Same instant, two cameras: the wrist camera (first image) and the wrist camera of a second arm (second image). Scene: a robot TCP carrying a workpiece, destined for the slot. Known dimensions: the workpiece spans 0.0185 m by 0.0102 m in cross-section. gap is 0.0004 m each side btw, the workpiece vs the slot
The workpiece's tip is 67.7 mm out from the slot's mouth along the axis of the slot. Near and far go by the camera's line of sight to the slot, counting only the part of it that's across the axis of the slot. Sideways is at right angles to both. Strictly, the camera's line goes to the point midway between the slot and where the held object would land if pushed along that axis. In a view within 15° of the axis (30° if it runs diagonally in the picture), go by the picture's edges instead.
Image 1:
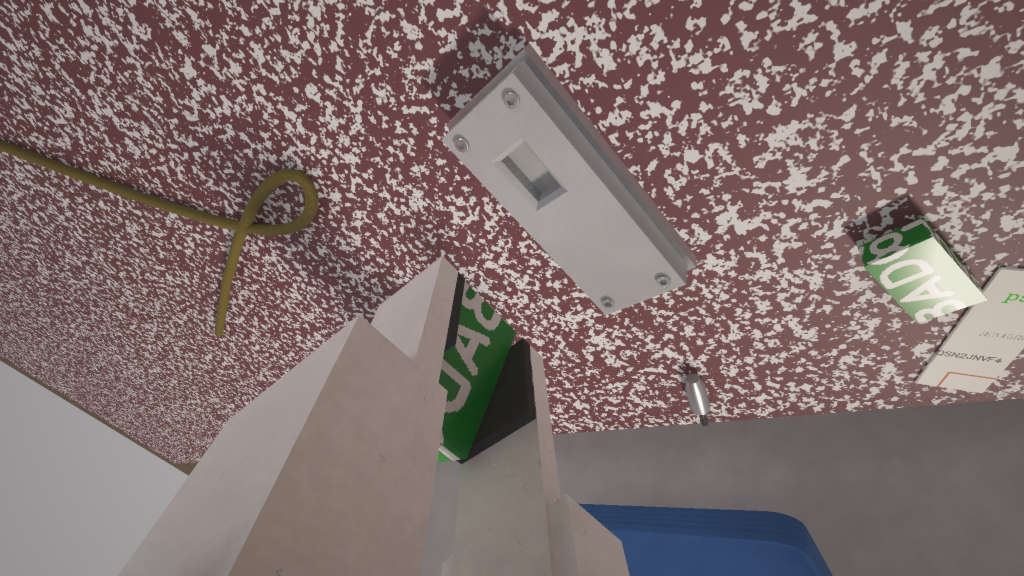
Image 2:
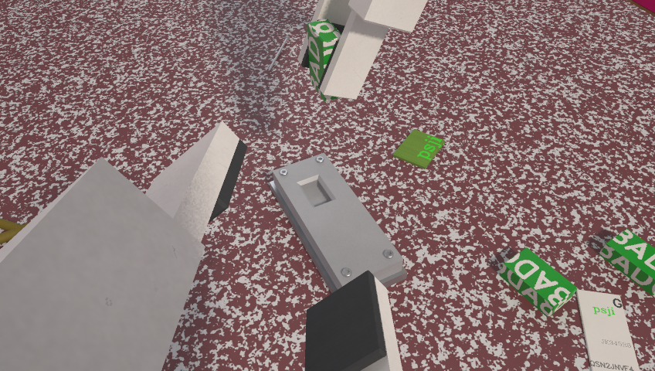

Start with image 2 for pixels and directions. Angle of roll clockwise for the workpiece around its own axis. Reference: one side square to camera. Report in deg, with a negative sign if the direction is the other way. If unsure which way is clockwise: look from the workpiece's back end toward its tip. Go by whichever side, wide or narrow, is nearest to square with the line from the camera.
-23
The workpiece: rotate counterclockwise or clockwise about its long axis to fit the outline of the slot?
counterclockwise
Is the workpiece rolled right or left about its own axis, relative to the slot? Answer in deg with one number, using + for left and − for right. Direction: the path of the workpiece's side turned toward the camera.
3
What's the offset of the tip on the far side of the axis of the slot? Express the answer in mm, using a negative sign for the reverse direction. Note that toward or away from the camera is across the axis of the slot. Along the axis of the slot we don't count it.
3.0
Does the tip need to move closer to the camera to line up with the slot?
yes
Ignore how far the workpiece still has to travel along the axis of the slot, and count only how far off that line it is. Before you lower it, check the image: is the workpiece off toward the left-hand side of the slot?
No
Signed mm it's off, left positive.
-8.3 mm
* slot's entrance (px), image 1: (529, 176)
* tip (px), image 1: (474, 310)
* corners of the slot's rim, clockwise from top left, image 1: (499, 163), (521, 145), (559, 189), (536, 204)
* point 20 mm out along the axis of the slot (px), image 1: (511, 209)
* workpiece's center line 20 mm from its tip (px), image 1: (439, 381)
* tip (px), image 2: (326, 90)
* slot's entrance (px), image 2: (316, 190)
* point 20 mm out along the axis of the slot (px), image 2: (314, 165)
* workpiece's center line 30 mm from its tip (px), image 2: (325, 33)
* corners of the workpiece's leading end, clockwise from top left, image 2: (311, 83), (328, 78), (342, 97), (325, 102)
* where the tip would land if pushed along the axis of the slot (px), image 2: (329, 186)
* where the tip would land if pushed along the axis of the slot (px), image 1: (549, 164)
